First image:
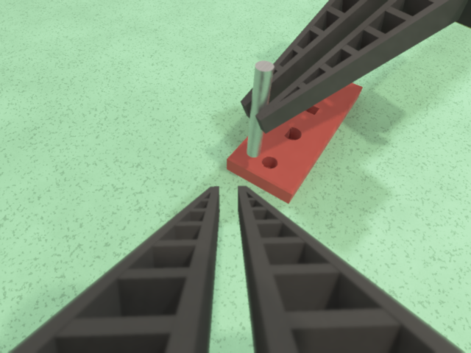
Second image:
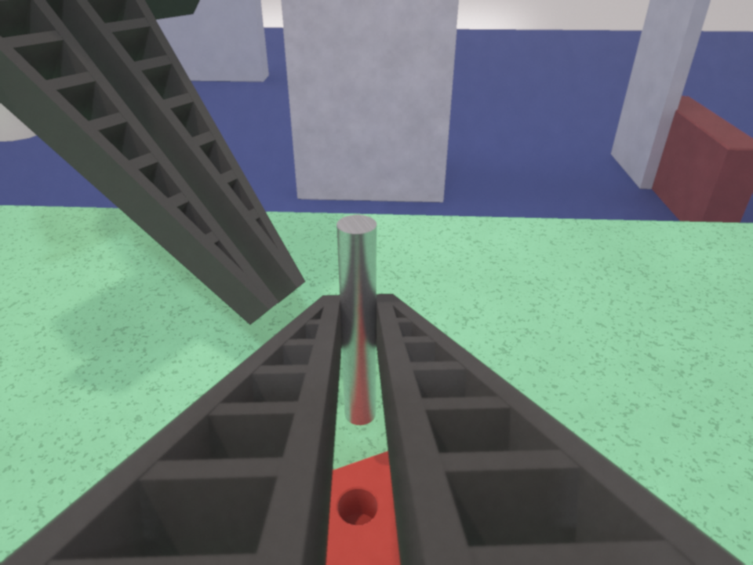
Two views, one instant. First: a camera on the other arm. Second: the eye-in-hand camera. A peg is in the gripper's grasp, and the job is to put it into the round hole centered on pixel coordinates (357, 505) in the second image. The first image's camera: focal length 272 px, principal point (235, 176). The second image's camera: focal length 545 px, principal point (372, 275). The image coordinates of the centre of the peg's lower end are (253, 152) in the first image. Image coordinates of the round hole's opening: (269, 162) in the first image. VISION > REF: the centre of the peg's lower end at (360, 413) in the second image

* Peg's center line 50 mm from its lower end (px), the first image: (262, 82)
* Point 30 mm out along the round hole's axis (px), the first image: (276, 131)
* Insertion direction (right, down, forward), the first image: [-0.03, 0.59, 0.81]
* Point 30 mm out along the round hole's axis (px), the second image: (355, 430)
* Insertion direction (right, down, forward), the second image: [0.00, 0.83, 0.55]
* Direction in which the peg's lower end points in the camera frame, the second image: [0.00, 0.83, 0.55]
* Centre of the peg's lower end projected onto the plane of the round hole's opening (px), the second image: (361, 458)
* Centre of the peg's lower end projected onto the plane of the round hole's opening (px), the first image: (251, 170)
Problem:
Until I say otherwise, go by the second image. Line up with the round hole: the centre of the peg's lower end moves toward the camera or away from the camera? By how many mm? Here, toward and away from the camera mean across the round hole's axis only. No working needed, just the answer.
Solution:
Toward, 15.4 mm
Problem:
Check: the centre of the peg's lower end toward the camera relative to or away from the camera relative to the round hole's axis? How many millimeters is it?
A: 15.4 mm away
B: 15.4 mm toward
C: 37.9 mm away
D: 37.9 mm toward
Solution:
A
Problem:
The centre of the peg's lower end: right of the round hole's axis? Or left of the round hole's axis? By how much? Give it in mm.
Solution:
Right, 1.3 mm
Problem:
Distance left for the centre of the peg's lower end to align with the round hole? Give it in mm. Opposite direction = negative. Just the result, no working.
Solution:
1.3
